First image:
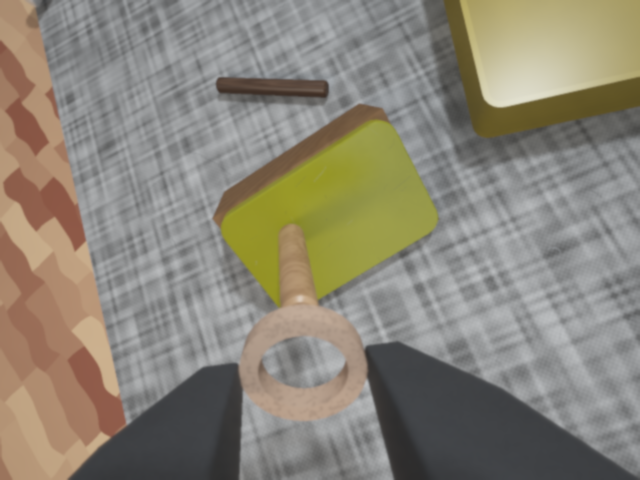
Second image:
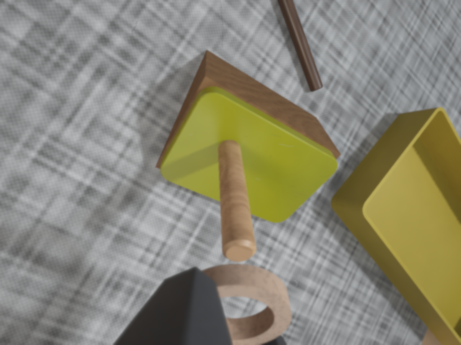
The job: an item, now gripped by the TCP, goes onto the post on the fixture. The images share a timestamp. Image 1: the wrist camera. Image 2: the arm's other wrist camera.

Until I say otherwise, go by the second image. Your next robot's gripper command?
Swing the item's back end 2.7° to the right and 4.6° away from the viewer, pivoting on its leading end. Then guide it straight on.

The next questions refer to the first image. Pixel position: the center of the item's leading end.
(303, 355)

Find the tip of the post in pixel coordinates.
(300, 315)

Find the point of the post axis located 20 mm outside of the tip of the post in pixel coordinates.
(306, 363)

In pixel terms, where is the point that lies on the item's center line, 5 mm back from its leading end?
(303, 369)

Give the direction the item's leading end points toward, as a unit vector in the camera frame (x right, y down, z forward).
[-0.02, -0.38, 0.92]

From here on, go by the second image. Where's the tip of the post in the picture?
(239, 253)

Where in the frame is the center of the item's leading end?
(233, 297)

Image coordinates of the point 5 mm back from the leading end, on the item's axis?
(234, 315)

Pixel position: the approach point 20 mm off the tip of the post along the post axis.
(246, 319)

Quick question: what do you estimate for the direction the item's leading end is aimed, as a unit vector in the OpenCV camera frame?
[-0.01, -0.55, 0.84]

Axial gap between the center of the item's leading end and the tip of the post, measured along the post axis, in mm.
13.4 mm

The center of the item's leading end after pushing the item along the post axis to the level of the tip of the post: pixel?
(231, 256)

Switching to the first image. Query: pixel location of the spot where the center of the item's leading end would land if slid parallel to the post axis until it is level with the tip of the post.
(300, 324)
